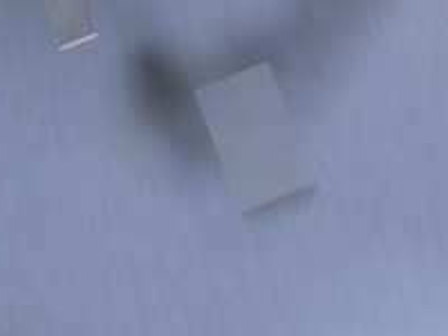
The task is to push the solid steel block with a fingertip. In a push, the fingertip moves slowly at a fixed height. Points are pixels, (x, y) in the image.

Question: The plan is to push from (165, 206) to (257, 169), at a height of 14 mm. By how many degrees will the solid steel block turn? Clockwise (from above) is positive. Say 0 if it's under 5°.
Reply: -15
